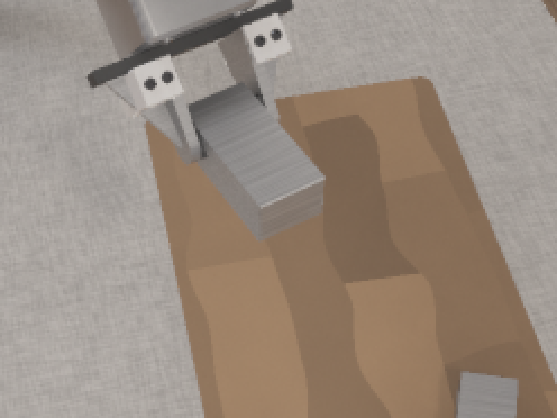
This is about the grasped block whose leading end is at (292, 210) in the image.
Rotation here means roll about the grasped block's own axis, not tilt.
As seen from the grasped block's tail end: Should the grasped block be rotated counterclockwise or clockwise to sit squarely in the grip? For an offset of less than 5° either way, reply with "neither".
neither
